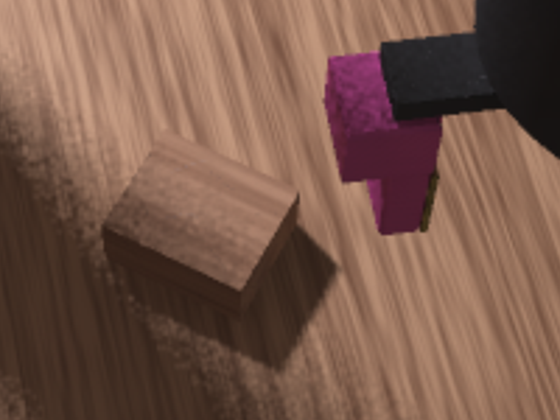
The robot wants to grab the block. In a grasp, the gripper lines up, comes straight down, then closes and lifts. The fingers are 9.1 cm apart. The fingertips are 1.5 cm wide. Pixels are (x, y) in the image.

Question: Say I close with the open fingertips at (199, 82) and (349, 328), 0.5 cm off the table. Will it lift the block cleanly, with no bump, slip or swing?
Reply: No
